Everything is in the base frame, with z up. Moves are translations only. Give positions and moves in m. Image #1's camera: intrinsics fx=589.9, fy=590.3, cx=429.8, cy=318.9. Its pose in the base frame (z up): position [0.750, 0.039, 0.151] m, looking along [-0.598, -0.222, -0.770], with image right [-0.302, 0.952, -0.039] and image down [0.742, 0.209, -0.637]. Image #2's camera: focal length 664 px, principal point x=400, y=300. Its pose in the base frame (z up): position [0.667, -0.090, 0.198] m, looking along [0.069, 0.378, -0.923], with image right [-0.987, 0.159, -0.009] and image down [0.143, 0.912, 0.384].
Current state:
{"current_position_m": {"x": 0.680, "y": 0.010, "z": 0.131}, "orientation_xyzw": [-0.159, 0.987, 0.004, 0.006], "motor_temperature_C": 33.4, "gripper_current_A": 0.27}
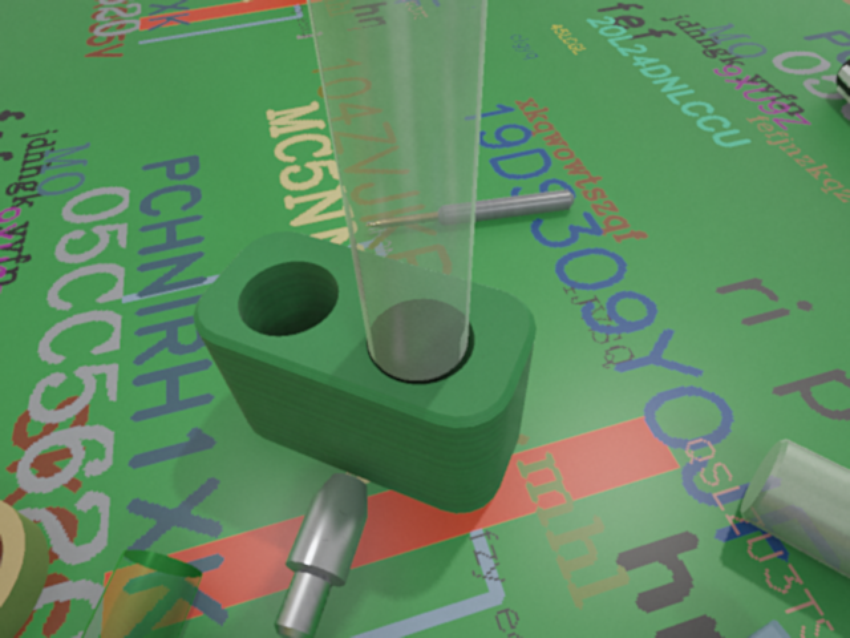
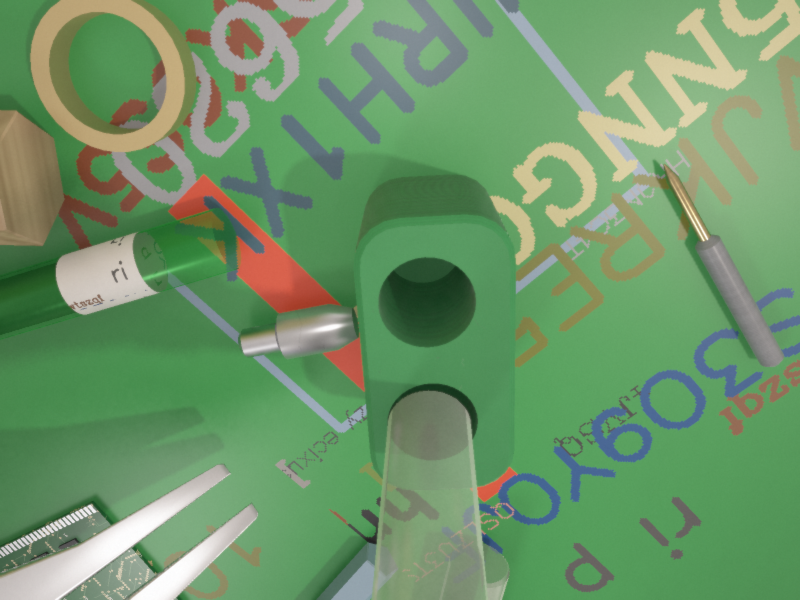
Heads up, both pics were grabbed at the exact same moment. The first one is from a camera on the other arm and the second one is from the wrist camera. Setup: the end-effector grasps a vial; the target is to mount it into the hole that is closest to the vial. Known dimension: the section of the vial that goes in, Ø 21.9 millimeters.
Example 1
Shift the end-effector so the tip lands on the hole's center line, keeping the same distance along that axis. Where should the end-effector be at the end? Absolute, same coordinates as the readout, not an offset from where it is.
{"x": 0.679, "y": 0.010, "z": 0.131}

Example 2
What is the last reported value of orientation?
[-0.159, 0.987, 0.004, 0.006]
